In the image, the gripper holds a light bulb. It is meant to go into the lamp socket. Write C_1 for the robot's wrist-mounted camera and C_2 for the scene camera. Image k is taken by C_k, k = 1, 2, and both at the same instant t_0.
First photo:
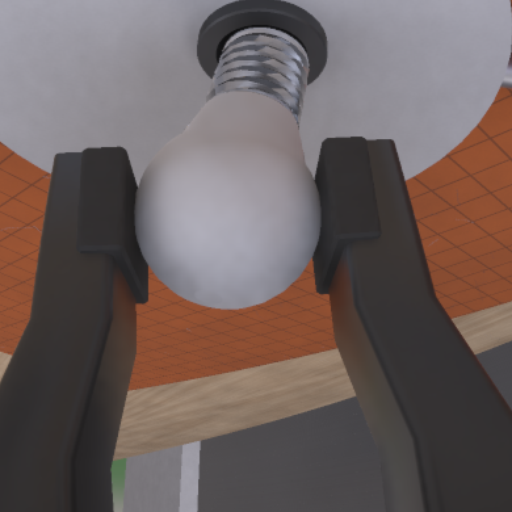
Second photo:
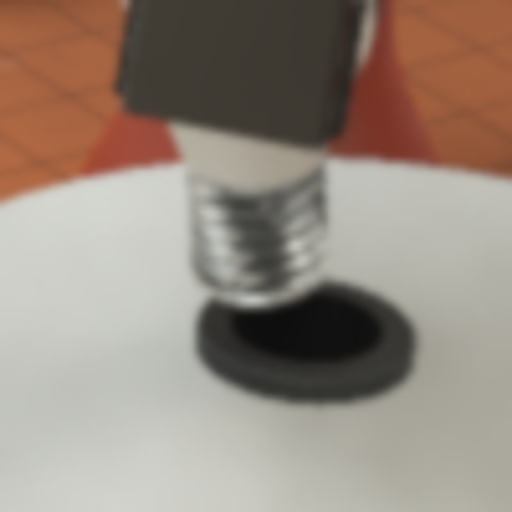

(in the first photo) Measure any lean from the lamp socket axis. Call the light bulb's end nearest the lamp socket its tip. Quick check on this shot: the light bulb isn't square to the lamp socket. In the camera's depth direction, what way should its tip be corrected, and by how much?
Toward the camera, 5°
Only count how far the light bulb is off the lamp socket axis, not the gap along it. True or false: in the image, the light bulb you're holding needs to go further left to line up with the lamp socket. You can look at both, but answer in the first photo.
True
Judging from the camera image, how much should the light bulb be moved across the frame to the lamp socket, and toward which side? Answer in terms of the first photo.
1 mm toward the left
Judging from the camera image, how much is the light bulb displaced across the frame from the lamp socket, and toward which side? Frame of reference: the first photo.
1 mm toward the right
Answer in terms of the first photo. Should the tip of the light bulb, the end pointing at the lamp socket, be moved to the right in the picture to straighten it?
No
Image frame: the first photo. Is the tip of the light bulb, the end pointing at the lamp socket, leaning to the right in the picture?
Yes
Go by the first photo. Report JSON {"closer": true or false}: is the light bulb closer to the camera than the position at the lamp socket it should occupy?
{"closer": true}
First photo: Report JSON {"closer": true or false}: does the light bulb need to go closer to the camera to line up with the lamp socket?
{"closer": false}
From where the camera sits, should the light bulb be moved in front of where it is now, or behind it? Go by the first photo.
behind
